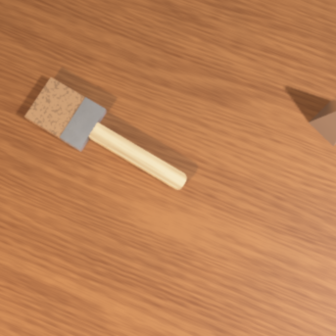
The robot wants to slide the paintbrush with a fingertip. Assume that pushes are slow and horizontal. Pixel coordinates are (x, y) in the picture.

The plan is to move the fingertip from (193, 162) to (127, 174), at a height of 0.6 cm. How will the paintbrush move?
It slides, and turns clockwise by about 25° (seen from above).
